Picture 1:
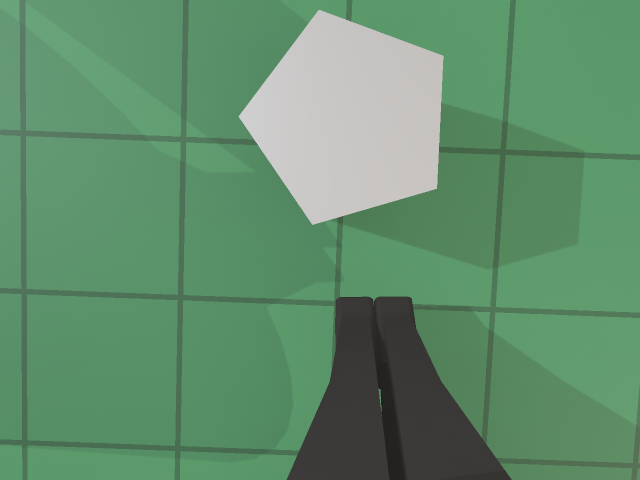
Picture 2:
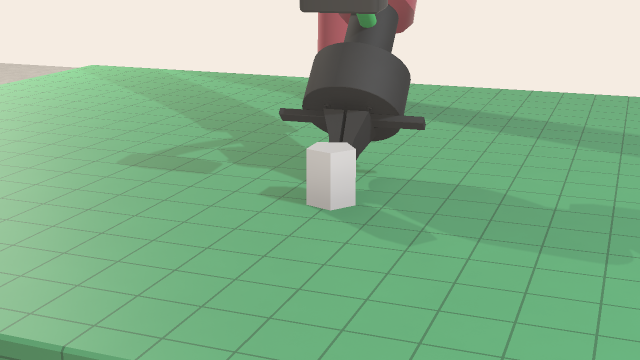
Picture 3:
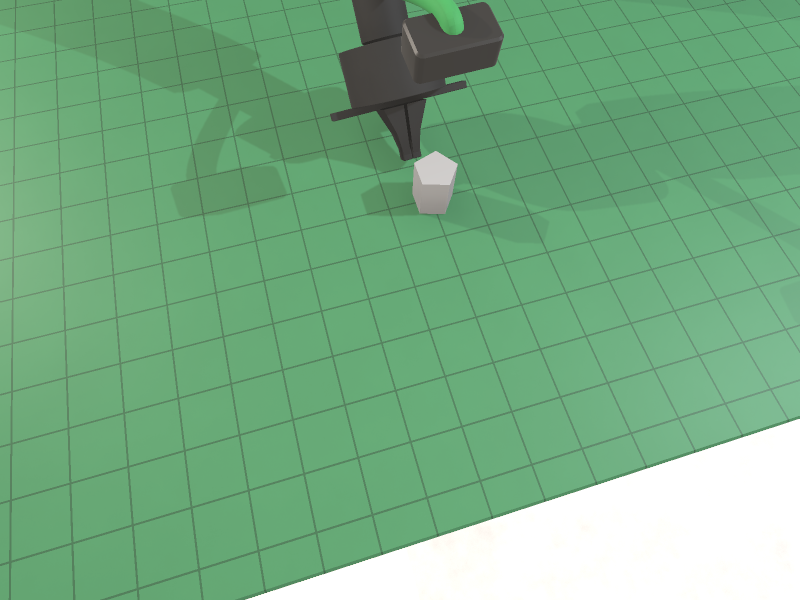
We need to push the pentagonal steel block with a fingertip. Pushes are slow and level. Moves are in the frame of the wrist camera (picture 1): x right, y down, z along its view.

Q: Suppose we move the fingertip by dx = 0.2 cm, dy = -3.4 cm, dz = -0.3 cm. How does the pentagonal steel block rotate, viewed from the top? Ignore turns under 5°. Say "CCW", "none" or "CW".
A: CCW
